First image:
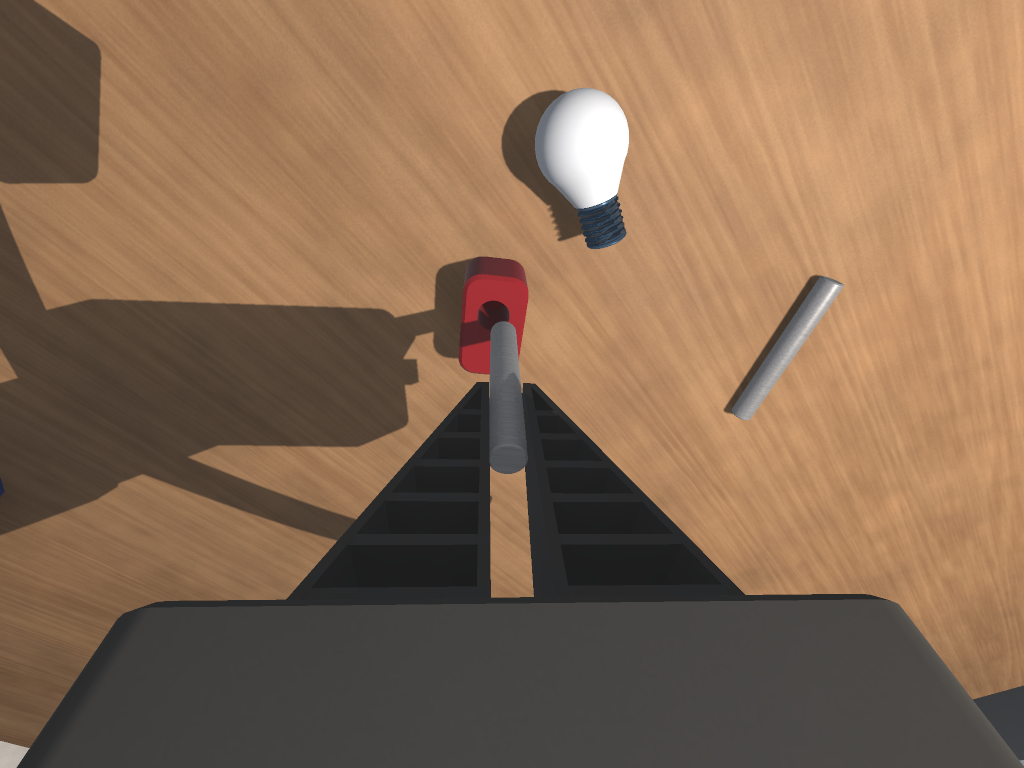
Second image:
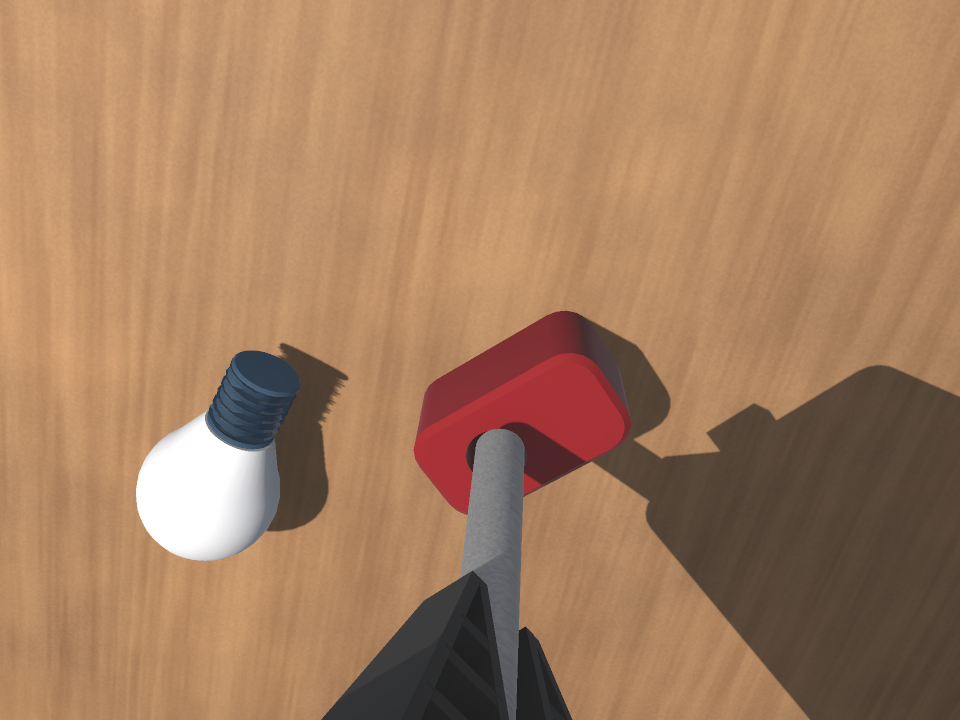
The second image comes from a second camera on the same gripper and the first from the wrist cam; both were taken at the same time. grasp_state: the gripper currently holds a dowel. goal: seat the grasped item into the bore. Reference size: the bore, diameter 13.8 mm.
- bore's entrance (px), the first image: [493, 315]
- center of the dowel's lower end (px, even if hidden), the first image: [503, 332]
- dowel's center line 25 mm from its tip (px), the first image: [504, 360]
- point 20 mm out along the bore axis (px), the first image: [493, 337]
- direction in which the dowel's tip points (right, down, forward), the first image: [-0.03, -0.52, 0.86]
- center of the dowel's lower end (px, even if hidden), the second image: [500, 448]
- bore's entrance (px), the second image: [496, 456]
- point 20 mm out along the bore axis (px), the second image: [494, 508]
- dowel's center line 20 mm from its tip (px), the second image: [496, 503]
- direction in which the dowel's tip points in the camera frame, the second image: [0.06, -0.46, 0.88]
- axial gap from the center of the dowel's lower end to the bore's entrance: 6 mm
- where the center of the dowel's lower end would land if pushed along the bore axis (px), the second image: [500, 433]
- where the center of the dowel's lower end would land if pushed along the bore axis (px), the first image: [503, 325]
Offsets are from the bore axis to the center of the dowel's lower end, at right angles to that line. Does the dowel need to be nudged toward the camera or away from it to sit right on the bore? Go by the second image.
Away from it
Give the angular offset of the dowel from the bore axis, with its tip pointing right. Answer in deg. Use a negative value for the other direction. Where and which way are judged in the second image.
1.4
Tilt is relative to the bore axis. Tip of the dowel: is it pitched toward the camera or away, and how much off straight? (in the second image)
Toward, 1.7°
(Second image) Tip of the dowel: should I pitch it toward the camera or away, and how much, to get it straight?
Away, 1.7°
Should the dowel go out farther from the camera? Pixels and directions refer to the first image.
No
